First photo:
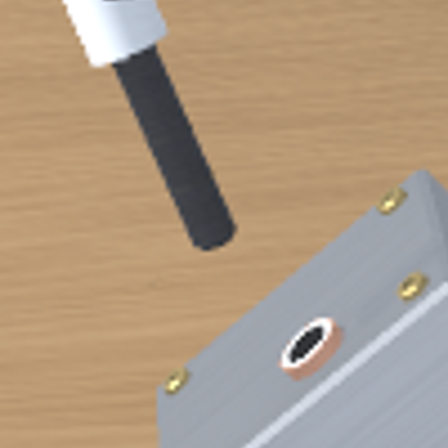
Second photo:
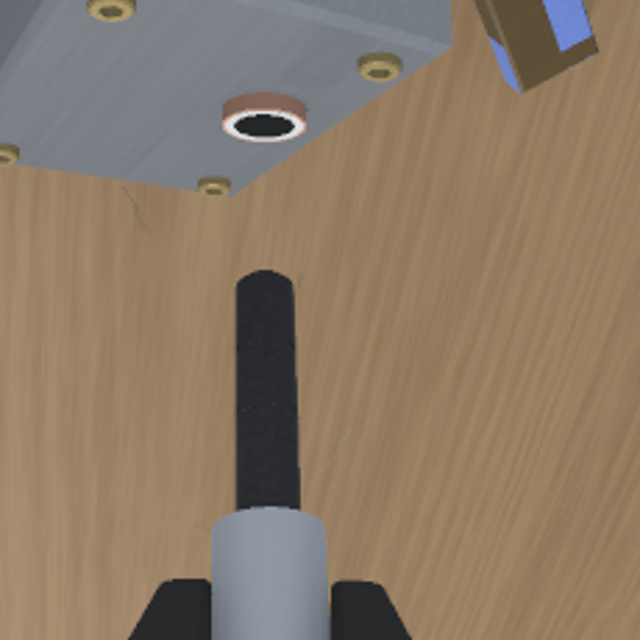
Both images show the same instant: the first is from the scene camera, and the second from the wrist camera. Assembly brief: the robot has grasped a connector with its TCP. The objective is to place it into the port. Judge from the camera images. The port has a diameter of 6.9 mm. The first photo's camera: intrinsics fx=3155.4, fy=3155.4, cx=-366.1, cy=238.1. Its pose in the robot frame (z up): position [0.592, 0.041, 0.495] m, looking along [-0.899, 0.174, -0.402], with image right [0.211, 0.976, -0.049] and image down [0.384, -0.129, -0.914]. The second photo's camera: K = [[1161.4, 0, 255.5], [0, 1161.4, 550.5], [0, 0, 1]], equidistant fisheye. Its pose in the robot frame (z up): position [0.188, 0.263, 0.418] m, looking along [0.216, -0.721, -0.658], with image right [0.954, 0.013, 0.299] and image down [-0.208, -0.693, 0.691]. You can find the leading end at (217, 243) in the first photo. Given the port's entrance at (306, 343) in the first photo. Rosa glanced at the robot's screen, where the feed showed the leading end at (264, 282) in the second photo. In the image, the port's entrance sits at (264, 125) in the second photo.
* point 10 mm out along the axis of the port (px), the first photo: (256, 296)
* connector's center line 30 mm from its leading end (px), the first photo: (129, 46)
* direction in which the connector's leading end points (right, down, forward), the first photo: [0.43, 0.89, 0.18]
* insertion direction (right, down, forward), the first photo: [0.73, 0.66, 0.20]
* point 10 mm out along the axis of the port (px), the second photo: (263, 207)
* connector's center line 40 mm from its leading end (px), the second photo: (270, 630)
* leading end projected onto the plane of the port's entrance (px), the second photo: (266, 120)
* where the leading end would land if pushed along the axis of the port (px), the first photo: (314, 335)
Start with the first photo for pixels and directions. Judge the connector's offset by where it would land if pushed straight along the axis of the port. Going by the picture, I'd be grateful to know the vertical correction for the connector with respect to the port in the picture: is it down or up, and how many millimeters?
Down, 1.6 mm
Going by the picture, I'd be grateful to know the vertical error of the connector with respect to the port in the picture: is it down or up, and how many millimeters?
Up, 1.6 mm
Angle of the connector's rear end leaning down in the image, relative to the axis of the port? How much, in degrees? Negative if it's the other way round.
-21.5
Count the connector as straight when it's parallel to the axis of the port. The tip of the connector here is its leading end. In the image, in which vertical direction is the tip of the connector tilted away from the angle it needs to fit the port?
Down
